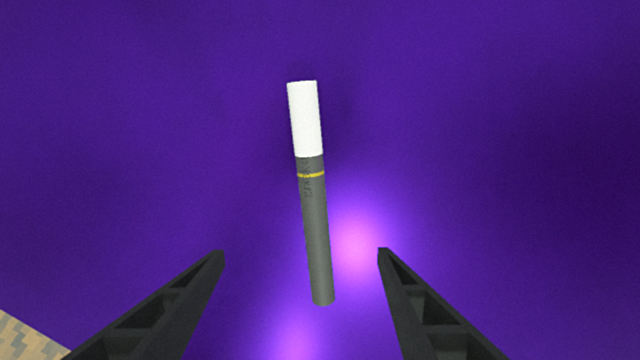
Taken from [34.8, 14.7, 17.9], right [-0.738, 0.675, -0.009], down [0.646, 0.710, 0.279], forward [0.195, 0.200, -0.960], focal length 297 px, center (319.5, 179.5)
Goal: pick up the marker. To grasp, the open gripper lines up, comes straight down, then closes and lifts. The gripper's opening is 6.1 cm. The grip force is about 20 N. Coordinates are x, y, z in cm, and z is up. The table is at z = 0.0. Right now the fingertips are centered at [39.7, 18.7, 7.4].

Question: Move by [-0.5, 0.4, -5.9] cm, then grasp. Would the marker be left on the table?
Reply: Yes
